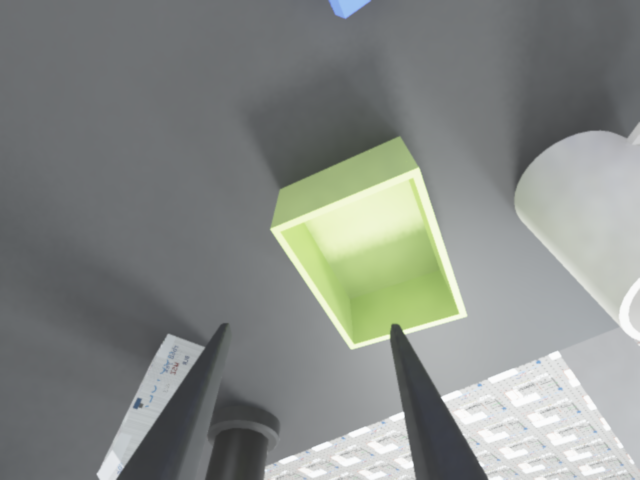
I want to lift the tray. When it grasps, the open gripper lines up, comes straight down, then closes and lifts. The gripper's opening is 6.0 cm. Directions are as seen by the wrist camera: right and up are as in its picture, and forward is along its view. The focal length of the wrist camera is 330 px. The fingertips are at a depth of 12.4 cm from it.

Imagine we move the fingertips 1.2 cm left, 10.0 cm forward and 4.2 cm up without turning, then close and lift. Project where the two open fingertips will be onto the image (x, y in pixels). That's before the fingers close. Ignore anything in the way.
[252, 227] and [341, 227]

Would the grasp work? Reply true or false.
true

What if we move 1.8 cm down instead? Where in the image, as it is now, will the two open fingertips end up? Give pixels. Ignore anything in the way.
[230, 378] and [390, 378]

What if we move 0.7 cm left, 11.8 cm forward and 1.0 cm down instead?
[264, 299] and [345, 299]

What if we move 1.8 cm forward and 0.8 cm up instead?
[242, 300] and [381, 300]

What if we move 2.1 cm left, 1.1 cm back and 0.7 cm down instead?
[160, 358] and [336, 359]
